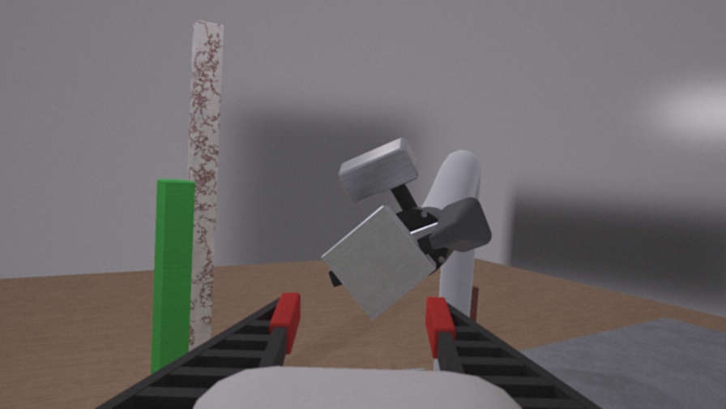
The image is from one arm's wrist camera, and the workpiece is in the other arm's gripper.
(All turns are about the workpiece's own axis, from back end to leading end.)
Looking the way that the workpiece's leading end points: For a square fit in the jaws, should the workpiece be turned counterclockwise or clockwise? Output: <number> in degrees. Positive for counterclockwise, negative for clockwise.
19
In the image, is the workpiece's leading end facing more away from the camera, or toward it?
toward
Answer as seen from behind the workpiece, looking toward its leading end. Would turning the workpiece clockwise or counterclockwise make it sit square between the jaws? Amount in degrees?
counterclockwise, 19°
